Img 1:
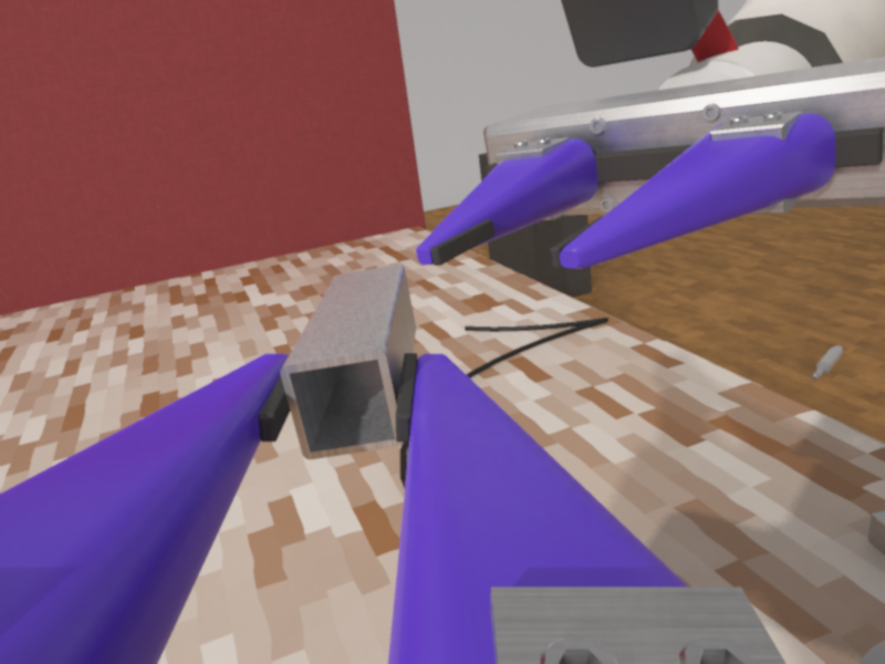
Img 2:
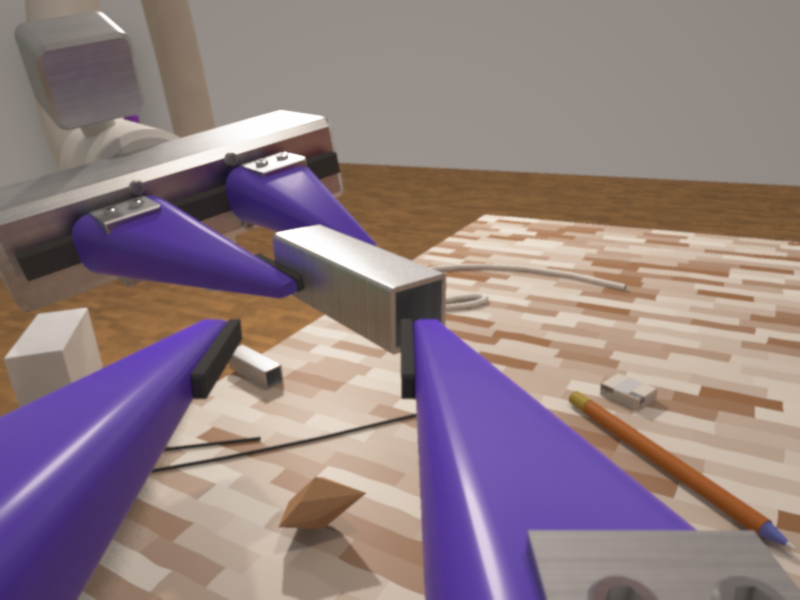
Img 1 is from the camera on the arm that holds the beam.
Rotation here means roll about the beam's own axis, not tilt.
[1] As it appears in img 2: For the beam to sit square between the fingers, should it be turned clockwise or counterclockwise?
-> Counterclockwise
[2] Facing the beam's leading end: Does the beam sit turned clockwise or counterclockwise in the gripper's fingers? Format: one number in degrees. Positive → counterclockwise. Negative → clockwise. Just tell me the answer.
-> -10
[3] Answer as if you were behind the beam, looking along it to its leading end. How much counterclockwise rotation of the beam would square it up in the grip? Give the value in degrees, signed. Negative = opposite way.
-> -10
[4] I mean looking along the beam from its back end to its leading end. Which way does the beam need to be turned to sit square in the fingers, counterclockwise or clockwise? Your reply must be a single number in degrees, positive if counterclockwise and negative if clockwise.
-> -10
